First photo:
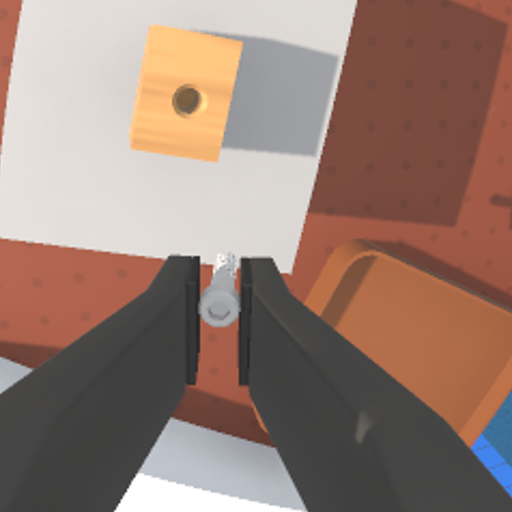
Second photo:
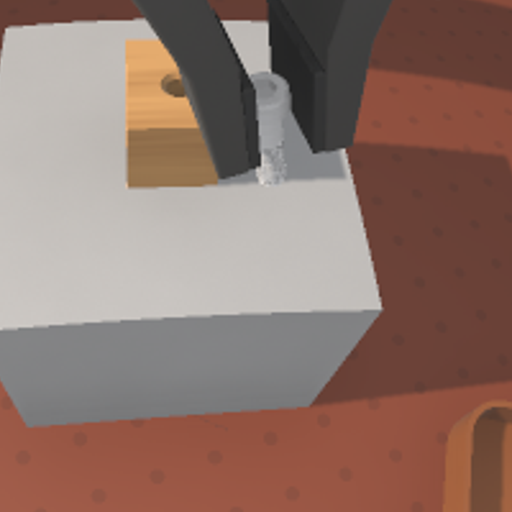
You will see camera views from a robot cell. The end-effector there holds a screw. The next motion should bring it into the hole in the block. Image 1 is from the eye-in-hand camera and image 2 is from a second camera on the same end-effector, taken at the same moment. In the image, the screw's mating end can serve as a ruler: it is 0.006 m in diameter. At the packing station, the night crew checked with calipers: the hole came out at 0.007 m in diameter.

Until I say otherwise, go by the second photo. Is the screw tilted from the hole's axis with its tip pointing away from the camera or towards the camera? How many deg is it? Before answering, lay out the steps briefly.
If it were straight, the screw would be seen about 40° from end-on
It's seen about 34° from end-on
Its rear end leans 40 - 34 = 6° towards the camera, so its tip points away from the camera
So: 6 deg away

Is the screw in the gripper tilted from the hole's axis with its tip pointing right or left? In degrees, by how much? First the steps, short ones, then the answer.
Tip at (271, 176)
20 mm back along its center line: (265, 118)
If it were straight, that would be at (291, 113)
The difference has a component of 24.1 px left
At about 5.39 px/mm, that's 24.1 / 5.39 = 4.5 mm
Its rear end leans asin(4.5 / 20) = 13° that way, so its tip points right
So: 13 deg right

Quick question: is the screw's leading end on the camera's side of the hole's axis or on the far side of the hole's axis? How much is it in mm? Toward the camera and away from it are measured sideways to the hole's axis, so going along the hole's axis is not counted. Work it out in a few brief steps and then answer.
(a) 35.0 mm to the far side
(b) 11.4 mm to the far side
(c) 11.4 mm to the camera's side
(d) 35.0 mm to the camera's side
Tip at (271, 176), hole at (179, 84)
Gap along the axis ≈ 11.2 mm
Pushed straight in, it lands at (262, 206)
Its miss has a component of 106.9 px towards the camera
Scale that way ≈ 3.05 px/mm
Offset = 106.9 / 3.05 = 35.0 mm
So: d
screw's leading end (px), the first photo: (226, 261)
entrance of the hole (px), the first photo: (190, 101)
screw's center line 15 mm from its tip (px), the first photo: (222, 284)
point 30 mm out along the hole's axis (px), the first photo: (207, 116)
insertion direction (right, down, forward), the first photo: [-0.20, -0.35, 0.92]
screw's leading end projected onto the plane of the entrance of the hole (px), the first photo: (218, 246)
